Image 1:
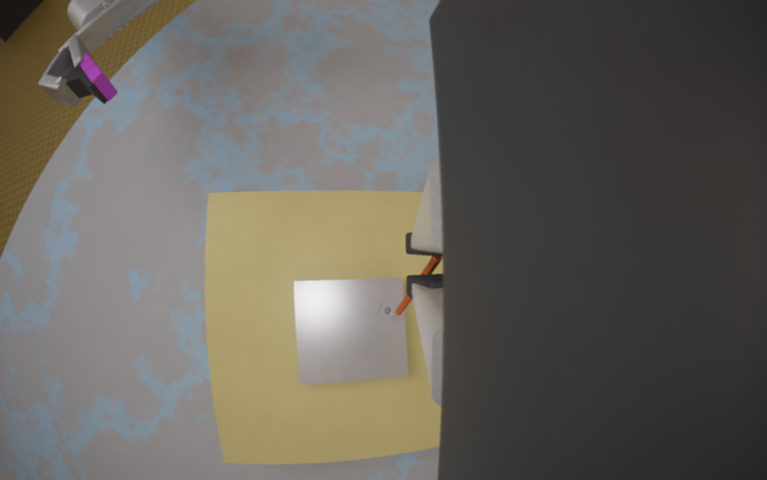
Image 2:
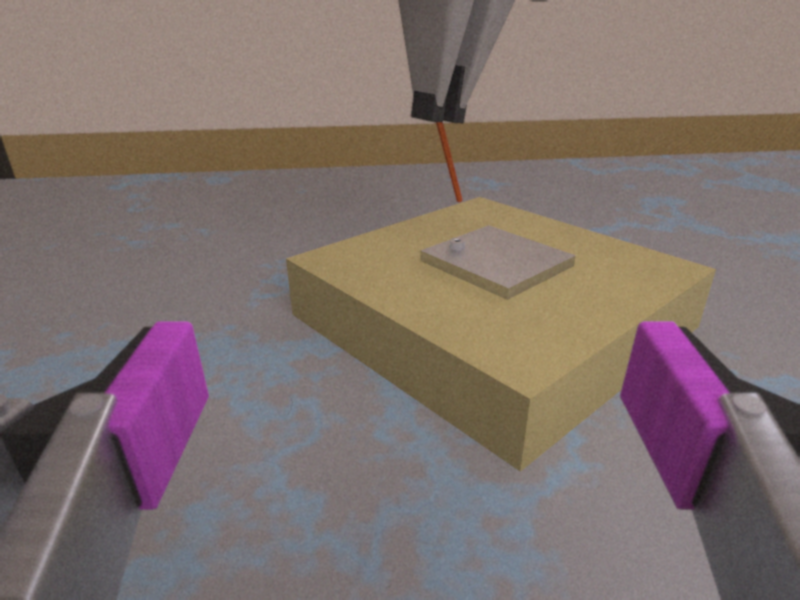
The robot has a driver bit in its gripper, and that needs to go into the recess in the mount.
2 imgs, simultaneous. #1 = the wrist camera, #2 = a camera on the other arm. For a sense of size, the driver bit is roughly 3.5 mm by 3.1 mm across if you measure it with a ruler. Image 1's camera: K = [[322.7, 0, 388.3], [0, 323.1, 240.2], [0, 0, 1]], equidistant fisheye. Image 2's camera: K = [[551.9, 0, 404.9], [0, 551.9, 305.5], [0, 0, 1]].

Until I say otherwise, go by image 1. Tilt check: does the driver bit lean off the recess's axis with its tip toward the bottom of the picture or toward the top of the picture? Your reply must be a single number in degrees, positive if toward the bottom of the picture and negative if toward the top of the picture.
21
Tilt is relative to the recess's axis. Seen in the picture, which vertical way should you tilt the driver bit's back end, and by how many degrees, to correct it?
Down, 21°
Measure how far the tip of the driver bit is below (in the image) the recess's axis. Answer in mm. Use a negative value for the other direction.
0
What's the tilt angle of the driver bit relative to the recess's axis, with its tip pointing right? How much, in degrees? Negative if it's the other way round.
0
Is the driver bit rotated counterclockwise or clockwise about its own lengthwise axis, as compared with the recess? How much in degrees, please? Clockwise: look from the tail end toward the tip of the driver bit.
Hard to tell from this view: somewhere between 5 deg clockwise and 33 deg counterclockwise. I'd look again from closer, or from another side.
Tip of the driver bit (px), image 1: (398, 312)
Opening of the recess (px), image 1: (388, 310)
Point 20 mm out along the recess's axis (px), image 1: (397, 311)
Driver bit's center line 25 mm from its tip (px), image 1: (412, 292)
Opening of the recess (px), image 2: (457, 240)
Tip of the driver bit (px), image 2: (459, 200)
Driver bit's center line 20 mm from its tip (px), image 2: (451, 168)
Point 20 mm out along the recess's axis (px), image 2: (459, 205)
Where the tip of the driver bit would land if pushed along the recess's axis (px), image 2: (457, 240)
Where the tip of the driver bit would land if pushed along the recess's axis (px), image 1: (387, 310)
